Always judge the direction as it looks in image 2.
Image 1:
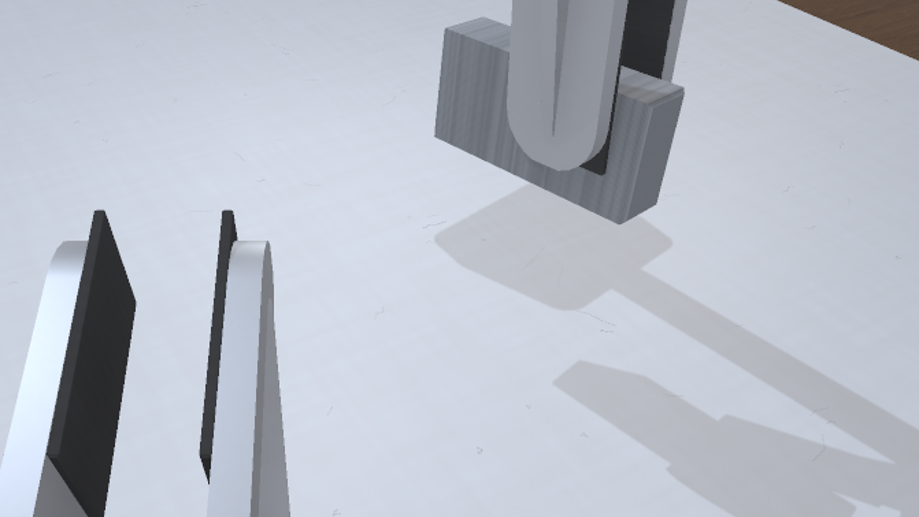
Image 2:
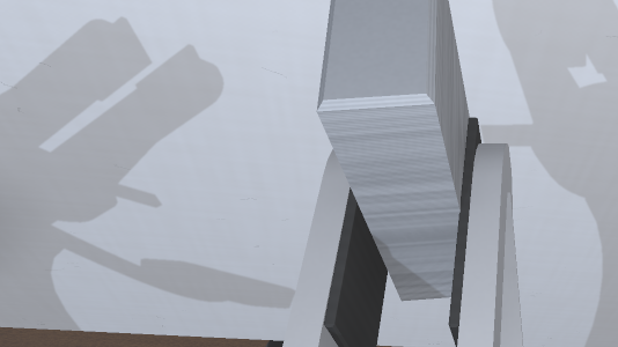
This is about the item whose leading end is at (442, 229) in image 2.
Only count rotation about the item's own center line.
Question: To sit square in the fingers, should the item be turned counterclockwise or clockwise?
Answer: clockwise
